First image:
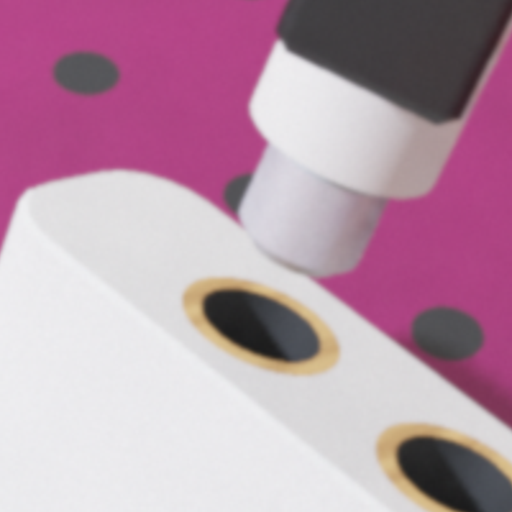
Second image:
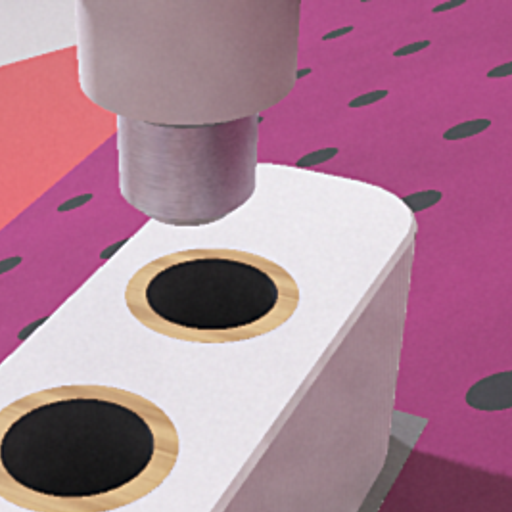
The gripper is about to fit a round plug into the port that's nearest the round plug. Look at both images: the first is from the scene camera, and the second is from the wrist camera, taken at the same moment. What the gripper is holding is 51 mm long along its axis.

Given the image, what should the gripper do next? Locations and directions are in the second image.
Move the round plug 2.6 mm right. Then guide it straight in.
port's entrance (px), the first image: (261, 325)
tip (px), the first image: (292, 250)
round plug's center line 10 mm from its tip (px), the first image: (328, 173)
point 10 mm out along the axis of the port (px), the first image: (293, 251)
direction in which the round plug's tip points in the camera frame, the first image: [-0.36, 0.76, 0.54]
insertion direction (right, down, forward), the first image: [-0.34, 0.77, 0.54]
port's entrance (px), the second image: (211, 293)
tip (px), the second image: (187, 201)
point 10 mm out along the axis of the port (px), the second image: (212, 212)
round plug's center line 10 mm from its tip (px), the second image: (187, 113)
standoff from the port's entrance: 11.2 mm
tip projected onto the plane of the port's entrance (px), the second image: (188, 293)
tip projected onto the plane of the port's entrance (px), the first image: (255, 334)
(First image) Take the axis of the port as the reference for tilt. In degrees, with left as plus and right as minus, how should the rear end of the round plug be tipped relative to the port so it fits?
+2°
